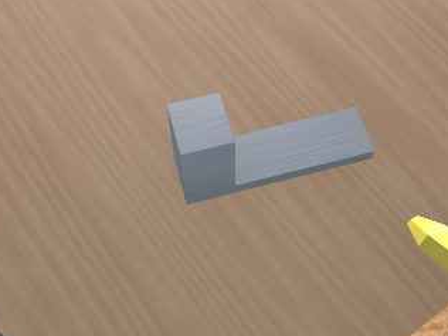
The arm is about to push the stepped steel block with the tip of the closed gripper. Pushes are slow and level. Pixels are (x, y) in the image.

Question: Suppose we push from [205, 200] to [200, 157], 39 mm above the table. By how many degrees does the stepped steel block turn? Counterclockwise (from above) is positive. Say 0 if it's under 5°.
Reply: -16
